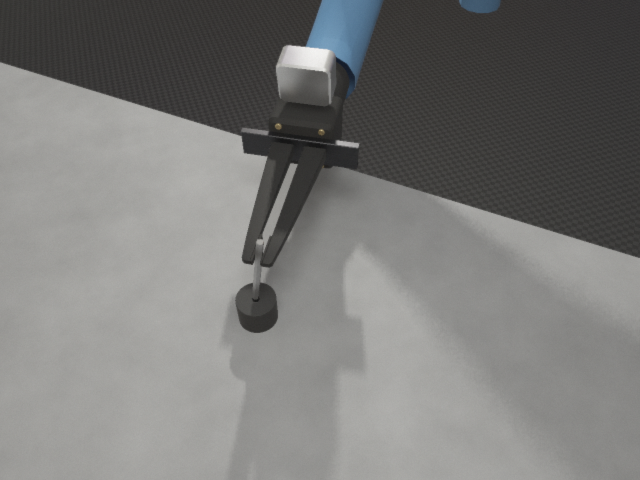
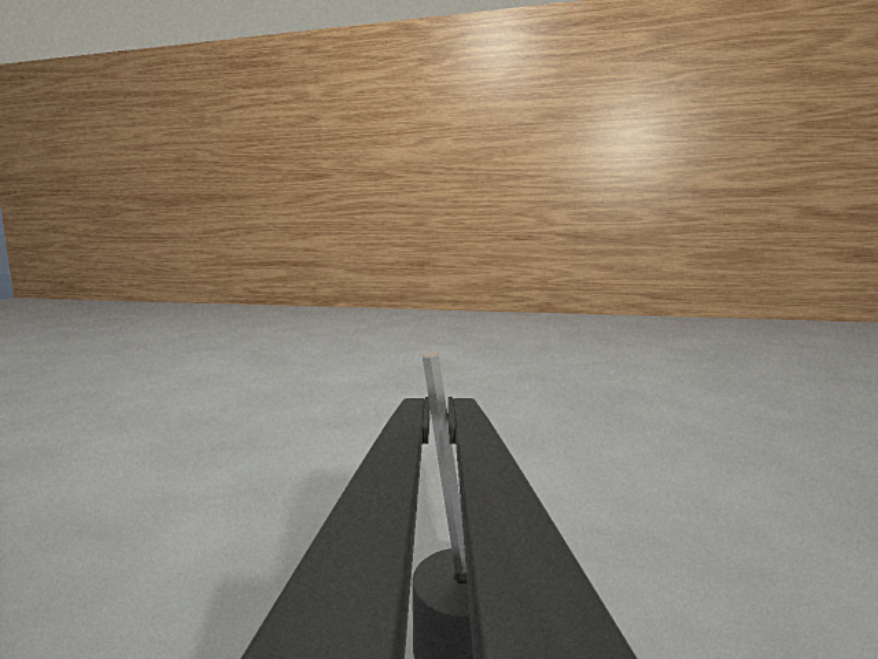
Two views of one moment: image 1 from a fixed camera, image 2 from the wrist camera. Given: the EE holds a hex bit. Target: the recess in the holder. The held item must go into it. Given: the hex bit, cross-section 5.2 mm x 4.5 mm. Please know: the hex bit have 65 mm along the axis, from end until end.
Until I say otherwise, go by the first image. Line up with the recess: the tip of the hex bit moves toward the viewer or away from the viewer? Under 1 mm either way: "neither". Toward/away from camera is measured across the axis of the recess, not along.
neither
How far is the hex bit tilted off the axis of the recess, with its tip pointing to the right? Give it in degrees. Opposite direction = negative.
-7
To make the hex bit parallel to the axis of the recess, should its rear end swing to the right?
No
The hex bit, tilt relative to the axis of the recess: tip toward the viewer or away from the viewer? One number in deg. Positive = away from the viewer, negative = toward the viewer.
4
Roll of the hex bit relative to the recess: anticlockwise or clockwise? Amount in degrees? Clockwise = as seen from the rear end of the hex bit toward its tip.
20° anticlockwise
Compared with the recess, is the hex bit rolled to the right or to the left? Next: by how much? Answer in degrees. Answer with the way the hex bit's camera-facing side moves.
20° right
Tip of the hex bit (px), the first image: [255, 297]
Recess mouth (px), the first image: [255, 299]
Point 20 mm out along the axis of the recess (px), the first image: [253, 282]
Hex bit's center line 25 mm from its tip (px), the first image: [257, 277]
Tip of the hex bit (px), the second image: [462, 569]
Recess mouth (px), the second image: [462, 577]
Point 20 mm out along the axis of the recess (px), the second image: [463, 514]
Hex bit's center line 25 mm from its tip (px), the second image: [450, 490]
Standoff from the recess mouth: 2.6 mm
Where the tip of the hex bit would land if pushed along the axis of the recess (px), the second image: [462, 577]
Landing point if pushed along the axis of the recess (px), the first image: [255, 299]
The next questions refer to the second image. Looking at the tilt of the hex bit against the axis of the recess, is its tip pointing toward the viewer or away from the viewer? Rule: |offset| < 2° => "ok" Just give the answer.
ok
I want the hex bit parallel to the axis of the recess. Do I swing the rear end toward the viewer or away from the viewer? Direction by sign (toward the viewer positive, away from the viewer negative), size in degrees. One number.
0
